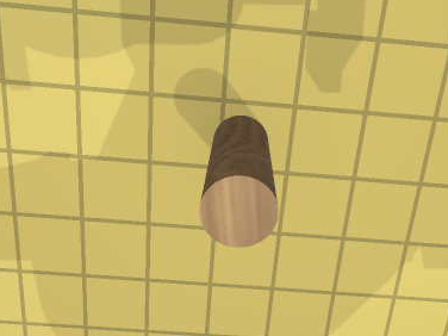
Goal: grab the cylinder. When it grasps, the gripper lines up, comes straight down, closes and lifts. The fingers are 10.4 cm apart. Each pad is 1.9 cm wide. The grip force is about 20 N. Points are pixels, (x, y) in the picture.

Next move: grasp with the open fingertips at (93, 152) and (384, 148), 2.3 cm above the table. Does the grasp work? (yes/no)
yes
